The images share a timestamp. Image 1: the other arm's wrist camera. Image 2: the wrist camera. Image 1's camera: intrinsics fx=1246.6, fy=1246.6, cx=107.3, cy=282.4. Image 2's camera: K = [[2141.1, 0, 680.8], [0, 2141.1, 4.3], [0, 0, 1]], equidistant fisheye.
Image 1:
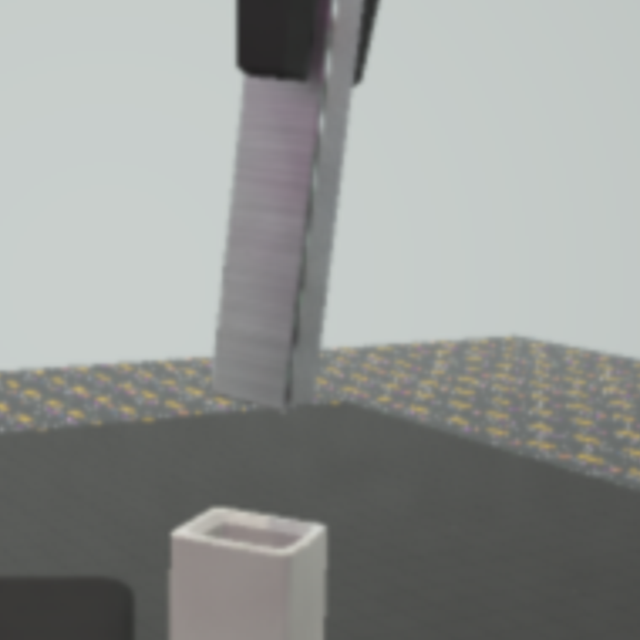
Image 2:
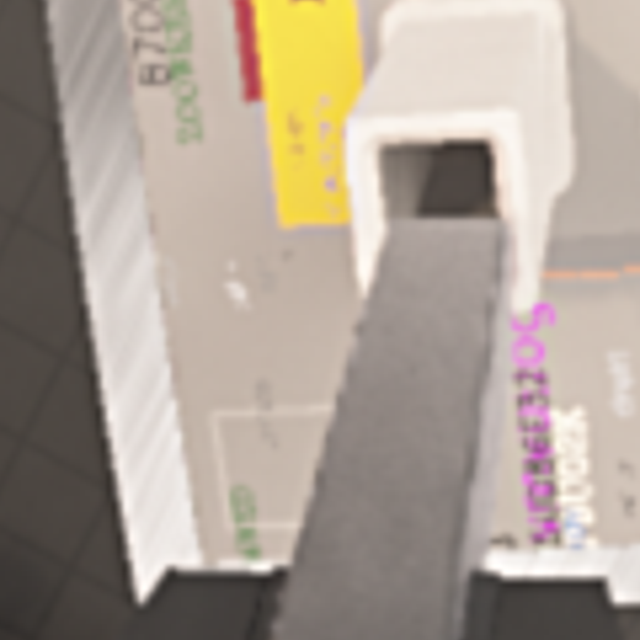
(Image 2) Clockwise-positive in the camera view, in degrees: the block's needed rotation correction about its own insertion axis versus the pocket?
-4°

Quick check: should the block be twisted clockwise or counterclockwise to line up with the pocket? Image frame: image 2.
counterclockwise

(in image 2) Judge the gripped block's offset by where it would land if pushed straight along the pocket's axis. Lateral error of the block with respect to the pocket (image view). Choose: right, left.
Right

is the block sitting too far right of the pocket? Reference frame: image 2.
yes

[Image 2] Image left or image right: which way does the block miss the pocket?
Image right

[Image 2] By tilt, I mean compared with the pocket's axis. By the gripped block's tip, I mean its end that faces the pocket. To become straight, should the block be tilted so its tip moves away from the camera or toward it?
It should be tilted so its tip moves away from the camera.

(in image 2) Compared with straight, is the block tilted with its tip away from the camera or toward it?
It's tilted with its tip toward the camera.

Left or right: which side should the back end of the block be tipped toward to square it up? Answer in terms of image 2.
Left

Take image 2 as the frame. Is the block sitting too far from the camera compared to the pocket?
No

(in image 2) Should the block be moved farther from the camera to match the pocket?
Yes
